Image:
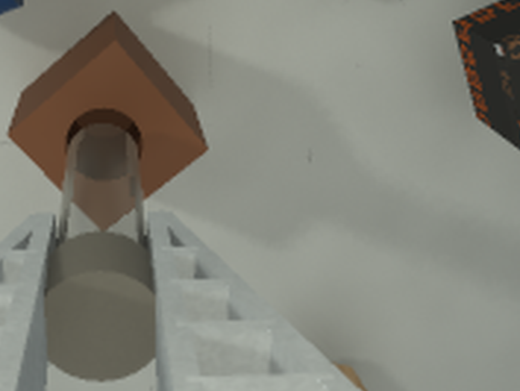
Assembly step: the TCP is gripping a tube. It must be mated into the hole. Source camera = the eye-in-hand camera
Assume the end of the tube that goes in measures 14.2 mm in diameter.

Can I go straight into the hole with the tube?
Yes. It's lined up and straight, so push it straight in.

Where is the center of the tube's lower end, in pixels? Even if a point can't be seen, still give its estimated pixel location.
(102, 155)

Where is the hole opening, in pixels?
(104, 145)

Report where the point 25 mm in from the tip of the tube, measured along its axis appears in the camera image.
(102, 207)

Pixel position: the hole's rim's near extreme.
(104, 108)

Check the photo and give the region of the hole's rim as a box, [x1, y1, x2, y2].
[65, 108, 142, 181]

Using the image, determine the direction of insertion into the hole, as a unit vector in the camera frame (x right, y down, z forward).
[-0.04, -0.47, 0.88]

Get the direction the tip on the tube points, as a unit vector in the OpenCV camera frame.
[-0.03, -0.47, 0.88]

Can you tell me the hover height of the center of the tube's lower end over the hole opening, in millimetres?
6

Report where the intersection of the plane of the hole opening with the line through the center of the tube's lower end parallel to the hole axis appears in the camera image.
(103, 144)

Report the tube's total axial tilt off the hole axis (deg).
0.0
